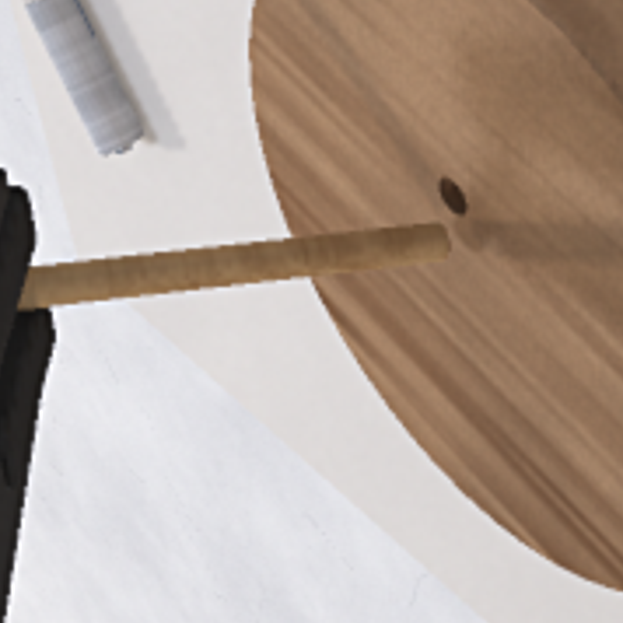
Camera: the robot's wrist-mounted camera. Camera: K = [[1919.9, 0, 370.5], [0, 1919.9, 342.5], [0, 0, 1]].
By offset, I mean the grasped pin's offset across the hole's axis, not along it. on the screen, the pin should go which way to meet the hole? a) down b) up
b
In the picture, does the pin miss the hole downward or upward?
It misses downward in the picture.
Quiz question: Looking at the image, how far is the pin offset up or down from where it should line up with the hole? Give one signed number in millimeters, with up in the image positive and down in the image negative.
-3.3 mm
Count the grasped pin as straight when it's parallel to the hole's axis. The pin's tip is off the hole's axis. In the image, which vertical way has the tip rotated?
Down
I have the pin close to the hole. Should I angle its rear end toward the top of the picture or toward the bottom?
Bottom
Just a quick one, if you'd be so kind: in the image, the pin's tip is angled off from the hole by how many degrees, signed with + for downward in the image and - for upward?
+23°
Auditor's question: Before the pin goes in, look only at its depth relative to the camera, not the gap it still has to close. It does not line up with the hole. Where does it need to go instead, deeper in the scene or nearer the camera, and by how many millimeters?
Nearer the camera, 2.5 mm
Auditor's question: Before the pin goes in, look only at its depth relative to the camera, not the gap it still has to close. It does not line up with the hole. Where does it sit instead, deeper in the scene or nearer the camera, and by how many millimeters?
Deeper in the scene, 2.5 mm
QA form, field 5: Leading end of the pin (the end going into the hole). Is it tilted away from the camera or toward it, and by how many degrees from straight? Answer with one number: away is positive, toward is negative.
-3°
